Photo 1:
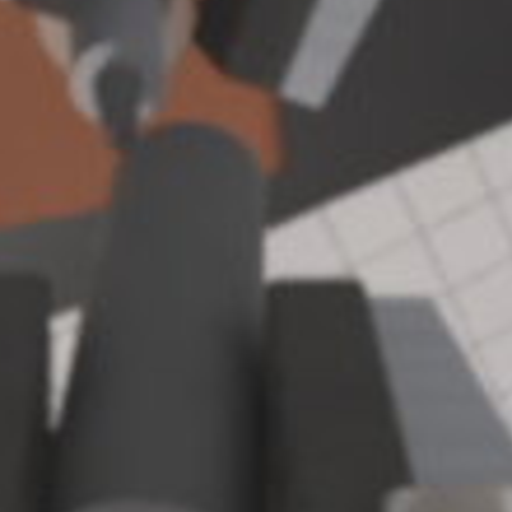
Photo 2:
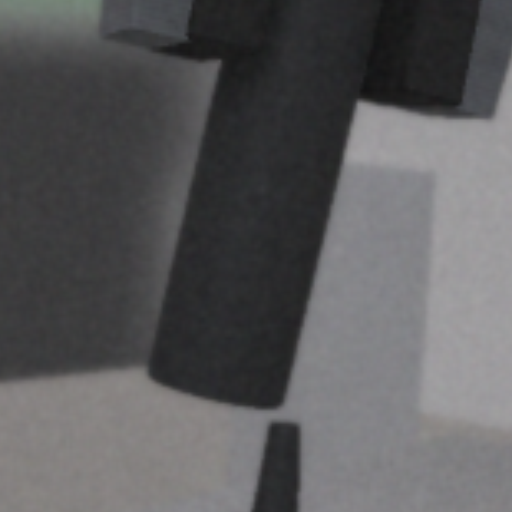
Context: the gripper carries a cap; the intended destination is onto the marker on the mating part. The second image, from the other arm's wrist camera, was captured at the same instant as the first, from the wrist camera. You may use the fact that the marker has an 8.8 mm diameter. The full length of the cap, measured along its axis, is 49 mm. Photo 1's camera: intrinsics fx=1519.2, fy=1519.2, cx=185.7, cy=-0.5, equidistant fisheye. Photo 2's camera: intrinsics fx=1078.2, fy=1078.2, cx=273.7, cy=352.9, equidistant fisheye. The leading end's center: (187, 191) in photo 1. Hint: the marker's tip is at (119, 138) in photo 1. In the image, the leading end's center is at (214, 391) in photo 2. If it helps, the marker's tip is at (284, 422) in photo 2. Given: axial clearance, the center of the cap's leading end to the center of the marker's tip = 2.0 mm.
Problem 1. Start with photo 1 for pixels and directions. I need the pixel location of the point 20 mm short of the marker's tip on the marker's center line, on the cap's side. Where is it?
(124, 285)
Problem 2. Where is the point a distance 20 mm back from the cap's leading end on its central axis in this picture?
(173, 318)
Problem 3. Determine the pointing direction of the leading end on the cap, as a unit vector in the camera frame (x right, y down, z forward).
[0.05, -0.31, 0.95]
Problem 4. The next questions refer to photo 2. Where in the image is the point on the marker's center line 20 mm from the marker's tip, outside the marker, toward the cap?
(307, 191)
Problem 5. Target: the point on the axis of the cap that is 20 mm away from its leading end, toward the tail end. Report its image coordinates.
(268, 167)
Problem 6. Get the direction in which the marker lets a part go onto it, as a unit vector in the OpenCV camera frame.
[-0.10, 0.99, 0.04]
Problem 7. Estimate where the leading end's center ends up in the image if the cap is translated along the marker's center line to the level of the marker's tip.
(212, 413)
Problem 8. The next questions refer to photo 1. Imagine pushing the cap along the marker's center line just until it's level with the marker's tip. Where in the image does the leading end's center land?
(185, 177)
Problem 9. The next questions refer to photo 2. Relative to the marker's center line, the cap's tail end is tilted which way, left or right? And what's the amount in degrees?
8° right
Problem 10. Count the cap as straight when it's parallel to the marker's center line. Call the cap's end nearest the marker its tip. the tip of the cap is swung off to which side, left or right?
left
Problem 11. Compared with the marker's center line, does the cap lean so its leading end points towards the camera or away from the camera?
Away
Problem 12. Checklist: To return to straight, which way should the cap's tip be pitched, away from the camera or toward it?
The tip should be pitched 3° toward the camera.
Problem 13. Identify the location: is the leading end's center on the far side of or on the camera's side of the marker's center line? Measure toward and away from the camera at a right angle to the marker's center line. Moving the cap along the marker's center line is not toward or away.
Far side
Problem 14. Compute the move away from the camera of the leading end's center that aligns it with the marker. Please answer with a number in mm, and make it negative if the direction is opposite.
-1.3
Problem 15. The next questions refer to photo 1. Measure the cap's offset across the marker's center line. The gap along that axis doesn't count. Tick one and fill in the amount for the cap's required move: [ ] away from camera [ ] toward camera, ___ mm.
Toward camera, 4.1 mm
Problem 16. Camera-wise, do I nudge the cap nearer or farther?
nearer
